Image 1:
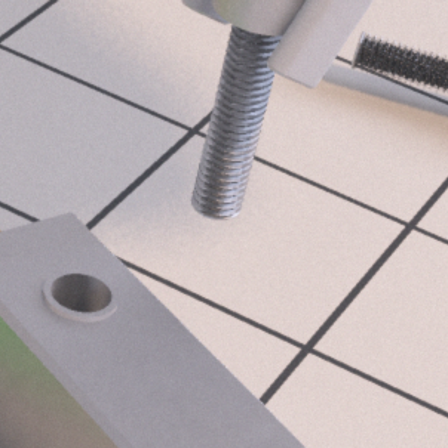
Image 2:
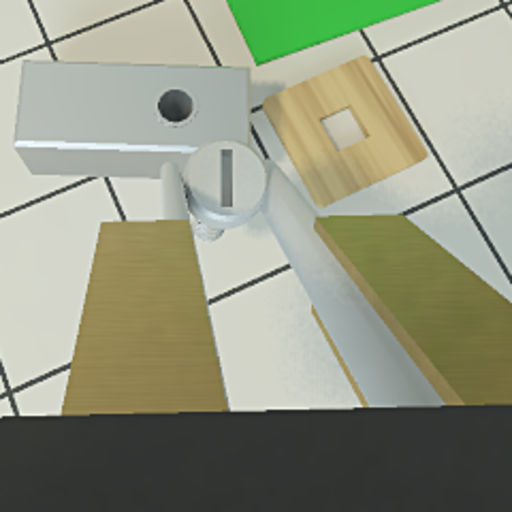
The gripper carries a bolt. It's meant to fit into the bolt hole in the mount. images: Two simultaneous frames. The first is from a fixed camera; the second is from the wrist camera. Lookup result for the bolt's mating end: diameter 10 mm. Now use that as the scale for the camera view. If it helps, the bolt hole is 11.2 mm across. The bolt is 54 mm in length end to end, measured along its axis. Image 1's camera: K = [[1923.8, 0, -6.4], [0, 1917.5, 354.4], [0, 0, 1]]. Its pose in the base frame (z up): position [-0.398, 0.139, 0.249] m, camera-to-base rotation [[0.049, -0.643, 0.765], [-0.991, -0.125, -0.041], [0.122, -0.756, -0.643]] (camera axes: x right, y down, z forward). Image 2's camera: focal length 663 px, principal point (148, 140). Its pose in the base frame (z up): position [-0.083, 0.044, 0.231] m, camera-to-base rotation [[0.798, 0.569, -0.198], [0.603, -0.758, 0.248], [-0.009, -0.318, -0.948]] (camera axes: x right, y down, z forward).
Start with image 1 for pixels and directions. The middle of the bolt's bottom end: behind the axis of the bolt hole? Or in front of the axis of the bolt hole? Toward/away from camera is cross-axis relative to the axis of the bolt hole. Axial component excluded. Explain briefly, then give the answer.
Image 1: bottom at (215, 206), bolt hole at (81, 292)
Image 2: bottom at (207, 226), bolt hole at (175, 105)
Let g be the gap along the axis, d the offset away from image 1's camera, and s the offset to the right in image 1
s ≈ 21.0 mm
In image 1 it looks 21.3 mm out along the axis: 0.79 g + 0.61 d - 0.02 s = 21.3
In image 2 it looks -34.7 mm out along the axis: 0.37 g - 0.6 d - 0.71 s = -34.7
Solving: g = 1.4 mm, d = 33.8 mm
Answer: behind
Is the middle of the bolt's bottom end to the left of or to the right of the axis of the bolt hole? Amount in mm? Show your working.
Bottom at (215, 206), bolt hole at (81, 292)
Gap along the axis ≈ 1.4 mm
Pushed straight in, it lands at (214, 212)
Its miss has a component of 112.3 px to the right
Scale that way ≈ 5.36 px/mm
Offset = 112.3 / 5.36 = 21.0 mm
Answer: right, 21.0 mm
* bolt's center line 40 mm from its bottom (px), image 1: (259, 27)
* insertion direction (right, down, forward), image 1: [-0.12, 0.76, 0.64]
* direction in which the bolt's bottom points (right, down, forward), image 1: [-0.12, 0.76, 0.64]
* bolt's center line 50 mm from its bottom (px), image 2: (225, 182)
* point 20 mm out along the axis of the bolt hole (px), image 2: (177, 80)
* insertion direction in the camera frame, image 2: [0.01, 0.32, 0.95]
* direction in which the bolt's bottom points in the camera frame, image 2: [0.01, 0.32, 0.95]
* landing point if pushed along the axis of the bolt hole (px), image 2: (207, 226)
